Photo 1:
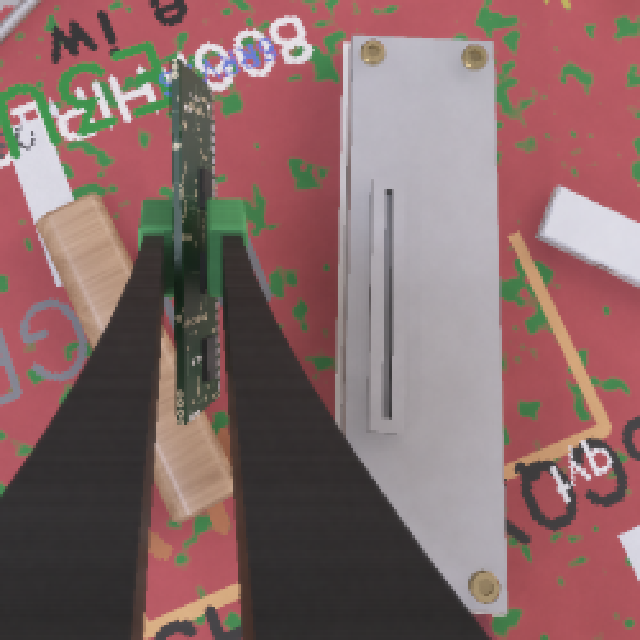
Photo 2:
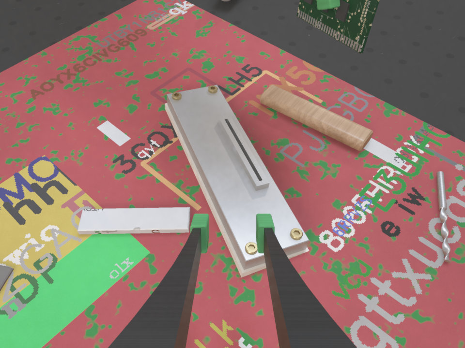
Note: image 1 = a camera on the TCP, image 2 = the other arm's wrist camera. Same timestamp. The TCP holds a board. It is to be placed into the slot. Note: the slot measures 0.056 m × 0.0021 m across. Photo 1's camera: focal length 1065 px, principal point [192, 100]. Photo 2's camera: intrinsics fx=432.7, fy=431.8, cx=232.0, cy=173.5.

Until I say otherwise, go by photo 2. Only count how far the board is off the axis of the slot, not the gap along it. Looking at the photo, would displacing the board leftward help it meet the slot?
Yes

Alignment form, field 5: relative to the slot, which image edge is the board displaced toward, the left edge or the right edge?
Right edge

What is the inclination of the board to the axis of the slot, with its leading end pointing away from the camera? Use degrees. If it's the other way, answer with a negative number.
-13

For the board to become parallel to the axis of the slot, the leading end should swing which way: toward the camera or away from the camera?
Away

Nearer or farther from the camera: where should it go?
nearer

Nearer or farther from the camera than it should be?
farther

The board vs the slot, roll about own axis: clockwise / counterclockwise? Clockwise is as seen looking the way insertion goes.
Counterclockwise
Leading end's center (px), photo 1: [212, 239]
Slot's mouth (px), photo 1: [388, 300]
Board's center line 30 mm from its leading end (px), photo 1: [181, 237]
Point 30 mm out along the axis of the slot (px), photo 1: [406, 281]
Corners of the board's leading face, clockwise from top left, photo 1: [205, 94], [213, 93], [220, 391], [211, 391]
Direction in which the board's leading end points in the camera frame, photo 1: [0.18, 0.14, 0.97]
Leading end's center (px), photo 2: [326, 33]
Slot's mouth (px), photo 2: [242, 147]
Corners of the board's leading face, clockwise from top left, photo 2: [297, 16], [299, 16], [361, 53], [359, 53]
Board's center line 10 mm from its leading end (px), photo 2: [331, 14]
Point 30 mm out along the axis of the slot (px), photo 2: [247, 111]
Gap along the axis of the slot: 73.0 mm
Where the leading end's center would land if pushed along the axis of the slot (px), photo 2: [299, 132]
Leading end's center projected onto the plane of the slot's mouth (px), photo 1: [220, 296]

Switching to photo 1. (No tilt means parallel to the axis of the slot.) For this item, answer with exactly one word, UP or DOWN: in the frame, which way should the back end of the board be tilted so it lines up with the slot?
UP
